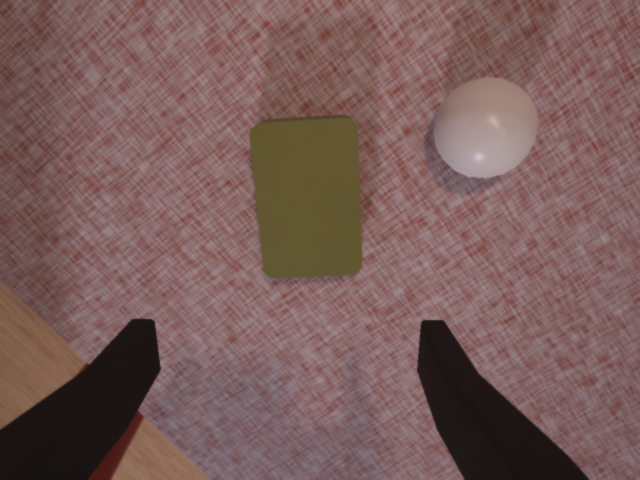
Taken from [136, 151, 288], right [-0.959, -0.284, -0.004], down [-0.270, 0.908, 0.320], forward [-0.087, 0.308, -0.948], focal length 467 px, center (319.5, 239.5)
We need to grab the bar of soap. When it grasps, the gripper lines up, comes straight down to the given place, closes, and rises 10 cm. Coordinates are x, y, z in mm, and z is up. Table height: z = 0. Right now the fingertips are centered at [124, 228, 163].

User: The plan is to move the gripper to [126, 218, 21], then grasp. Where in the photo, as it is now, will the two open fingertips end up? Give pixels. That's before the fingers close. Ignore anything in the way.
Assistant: [237, 202] and [374, 202]

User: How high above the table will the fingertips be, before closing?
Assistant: 21 mm

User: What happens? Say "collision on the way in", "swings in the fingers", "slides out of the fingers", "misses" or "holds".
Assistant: holds

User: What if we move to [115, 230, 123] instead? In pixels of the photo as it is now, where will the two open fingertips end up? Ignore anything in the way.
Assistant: [214, 302] and [419, 303]

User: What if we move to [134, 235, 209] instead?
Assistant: [35, 477] and [405, 479]
